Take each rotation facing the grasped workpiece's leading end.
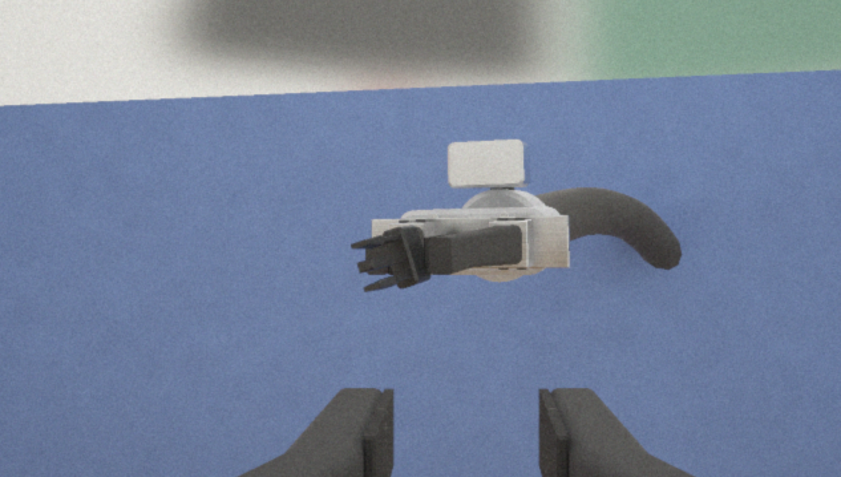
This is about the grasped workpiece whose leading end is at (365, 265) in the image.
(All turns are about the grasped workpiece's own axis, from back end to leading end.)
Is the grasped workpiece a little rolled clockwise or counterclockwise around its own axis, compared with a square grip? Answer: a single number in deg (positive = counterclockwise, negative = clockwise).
16
